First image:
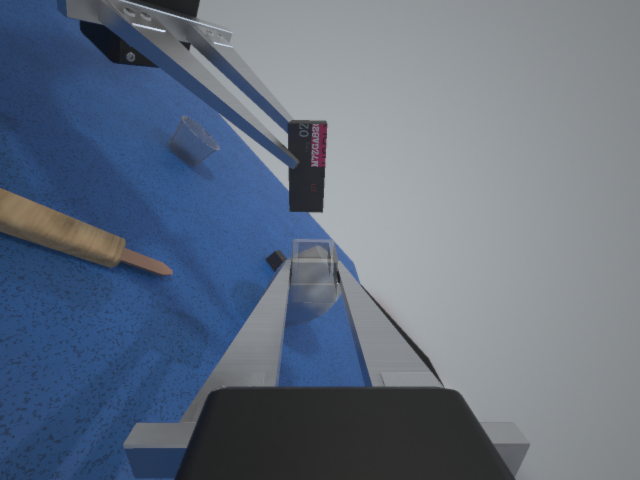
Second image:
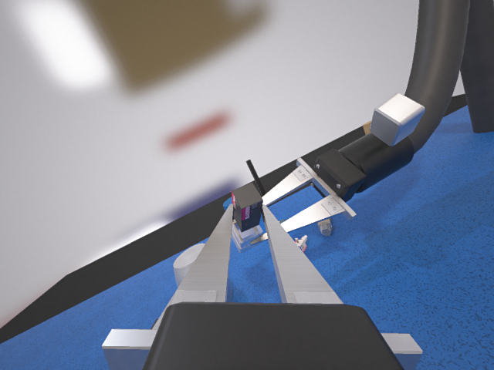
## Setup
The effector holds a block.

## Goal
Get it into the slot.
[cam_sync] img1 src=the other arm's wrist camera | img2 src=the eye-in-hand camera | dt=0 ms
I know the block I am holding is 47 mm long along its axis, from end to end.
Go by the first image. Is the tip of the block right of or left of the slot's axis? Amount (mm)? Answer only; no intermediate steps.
5.2 mm left

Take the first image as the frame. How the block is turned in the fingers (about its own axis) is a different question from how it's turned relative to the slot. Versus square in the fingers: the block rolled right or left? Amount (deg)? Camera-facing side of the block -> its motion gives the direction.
25° right

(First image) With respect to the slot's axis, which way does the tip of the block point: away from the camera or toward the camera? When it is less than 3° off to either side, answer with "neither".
neither

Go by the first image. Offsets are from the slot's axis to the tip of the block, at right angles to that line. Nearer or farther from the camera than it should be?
farther
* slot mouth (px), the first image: (314, 249)
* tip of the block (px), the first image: (306, 206)
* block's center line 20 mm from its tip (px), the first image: (307, 173)
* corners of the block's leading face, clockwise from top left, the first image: (293, 200), (322, 201), (322, 212), (290, 211)
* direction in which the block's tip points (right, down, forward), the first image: [-0.02, 0.87, 0.49]
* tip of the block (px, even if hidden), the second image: (246, 220)
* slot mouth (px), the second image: (245, 226)
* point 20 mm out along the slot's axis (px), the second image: (246, 219)
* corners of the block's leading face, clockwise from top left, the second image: (233, 216), (250, 209), (258, 224), (241, 232)
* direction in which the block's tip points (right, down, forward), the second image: [0.02, 0.59, 0.81]
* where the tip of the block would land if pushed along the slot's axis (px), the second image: (245, 231)
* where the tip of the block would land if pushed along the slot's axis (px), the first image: (306, 247)

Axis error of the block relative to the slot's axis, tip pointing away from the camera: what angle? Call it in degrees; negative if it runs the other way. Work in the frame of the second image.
0

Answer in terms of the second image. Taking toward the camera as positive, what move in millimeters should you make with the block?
-6.0 mm

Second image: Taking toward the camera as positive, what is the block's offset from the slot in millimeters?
6.0 mm
